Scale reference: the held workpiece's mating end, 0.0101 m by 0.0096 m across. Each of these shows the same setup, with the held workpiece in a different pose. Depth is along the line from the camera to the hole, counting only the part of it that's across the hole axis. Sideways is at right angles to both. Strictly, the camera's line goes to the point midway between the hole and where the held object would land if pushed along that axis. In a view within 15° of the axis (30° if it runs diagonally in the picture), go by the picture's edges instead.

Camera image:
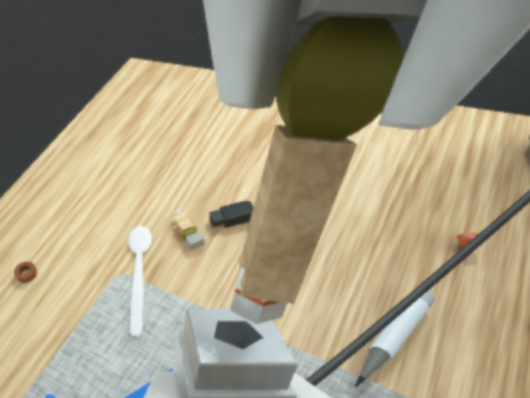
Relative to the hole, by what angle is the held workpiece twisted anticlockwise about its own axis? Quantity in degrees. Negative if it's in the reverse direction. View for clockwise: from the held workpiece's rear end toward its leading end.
-12

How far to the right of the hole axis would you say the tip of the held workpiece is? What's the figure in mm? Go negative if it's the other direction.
2

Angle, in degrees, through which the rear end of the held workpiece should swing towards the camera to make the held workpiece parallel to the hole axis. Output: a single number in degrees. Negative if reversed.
1

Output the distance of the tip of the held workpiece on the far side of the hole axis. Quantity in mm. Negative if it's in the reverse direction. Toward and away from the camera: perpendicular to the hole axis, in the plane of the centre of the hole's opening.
-2

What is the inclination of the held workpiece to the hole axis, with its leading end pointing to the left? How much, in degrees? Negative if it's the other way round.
3

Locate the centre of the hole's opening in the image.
(236, 332)

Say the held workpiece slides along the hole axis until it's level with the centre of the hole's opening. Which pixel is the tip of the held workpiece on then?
(247, 340)

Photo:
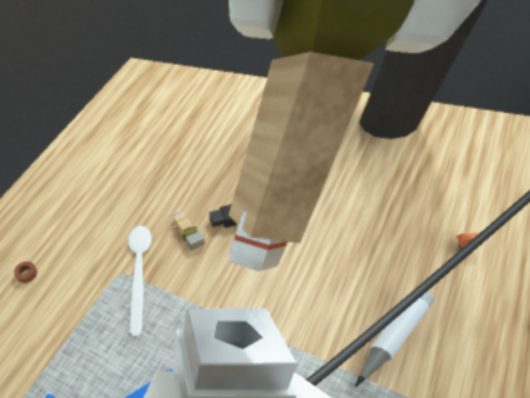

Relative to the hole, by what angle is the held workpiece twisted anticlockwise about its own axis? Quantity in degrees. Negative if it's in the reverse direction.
2

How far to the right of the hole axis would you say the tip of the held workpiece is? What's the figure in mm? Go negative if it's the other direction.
-1

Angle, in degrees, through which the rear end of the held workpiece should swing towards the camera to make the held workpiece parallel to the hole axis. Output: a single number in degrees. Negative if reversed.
6

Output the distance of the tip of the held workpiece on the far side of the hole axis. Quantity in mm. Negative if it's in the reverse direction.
2

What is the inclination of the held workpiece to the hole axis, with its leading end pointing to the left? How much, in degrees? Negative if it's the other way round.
5

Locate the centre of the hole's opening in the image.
(236, 332)

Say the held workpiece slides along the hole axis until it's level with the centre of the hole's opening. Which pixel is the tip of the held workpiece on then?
(235, 327)

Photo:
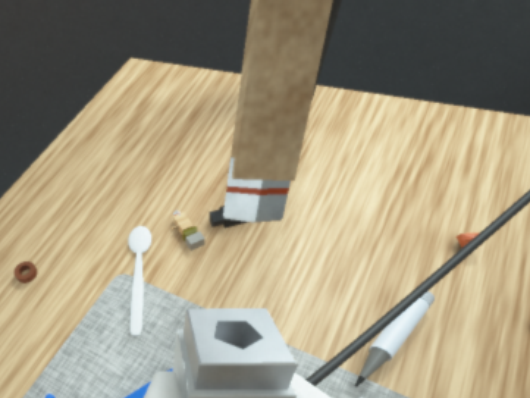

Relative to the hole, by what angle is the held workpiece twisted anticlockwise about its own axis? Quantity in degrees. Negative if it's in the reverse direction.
-11

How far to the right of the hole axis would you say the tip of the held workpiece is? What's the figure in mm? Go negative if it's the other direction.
-2

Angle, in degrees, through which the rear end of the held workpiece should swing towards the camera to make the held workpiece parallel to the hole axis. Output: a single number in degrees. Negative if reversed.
11

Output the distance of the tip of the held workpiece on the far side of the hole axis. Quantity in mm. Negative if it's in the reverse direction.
0

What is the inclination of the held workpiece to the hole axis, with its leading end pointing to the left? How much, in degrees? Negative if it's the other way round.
-3

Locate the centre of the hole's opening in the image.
(236, 332)

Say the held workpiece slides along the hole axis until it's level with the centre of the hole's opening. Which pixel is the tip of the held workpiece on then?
(227, 330)

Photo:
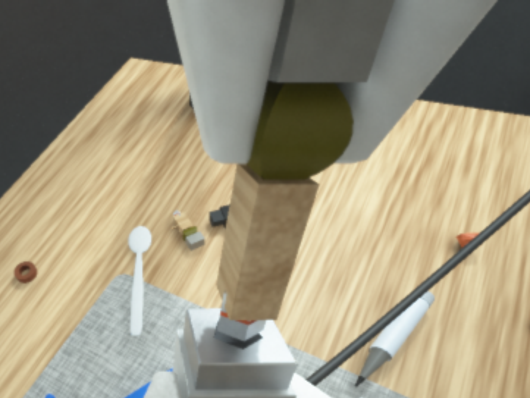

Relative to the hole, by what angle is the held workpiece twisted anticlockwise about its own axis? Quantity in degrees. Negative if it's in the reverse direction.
0

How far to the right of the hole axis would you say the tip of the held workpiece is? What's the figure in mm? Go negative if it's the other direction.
0

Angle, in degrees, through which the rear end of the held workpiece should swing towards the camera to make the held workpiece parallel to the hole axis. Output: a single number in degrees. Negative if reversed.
0

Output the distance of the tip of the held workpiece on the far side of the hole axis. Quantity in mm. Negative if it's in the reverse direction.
0

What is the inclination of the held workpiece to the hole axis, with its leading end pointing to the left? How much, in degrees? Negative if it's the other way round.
0

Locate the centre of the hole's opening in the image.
(236, 332)

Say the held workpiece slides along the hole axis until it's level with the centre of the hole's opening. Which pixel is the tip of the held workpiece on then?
(236, 332)

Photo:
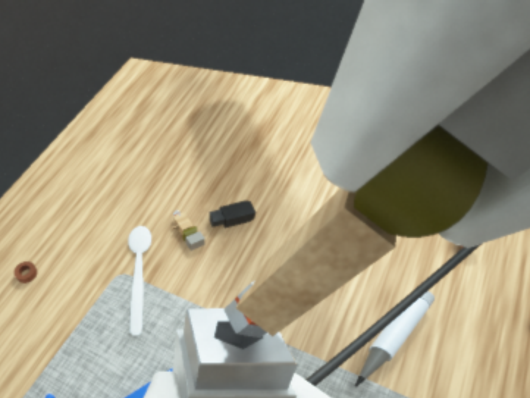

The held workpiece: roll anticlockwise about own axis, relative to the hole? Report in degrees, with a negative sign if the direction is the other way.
-28

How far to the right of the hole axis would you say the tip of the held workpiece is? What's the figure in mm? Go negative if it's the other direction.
1

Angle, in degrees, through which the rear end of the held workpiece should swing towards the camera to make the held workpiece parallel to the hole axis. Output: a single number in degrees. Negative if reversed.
-10

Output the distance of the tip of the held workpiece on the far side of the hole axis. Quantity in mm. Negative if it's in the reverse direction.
2

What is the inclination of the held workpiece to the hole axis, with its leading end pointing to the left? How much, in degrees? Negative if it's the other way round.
27

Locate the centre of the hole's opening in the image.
(236, 332)

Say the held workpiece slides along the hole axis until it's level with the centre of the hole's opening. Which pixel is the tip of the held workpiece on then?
(240, 329)
